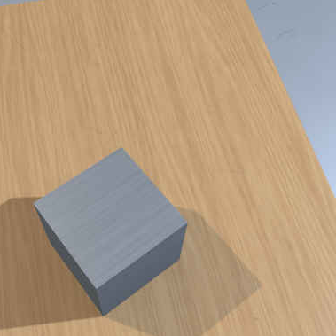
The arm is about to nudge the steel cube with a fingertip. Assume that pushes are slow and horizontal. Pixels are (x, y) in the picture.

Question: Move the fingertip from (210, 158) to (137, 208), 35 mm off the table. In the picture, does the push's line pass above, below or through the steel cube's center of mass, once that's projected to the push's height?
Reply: Through it

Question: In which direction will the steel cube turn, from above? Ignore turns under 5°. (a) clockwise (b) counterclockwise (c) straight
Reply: c
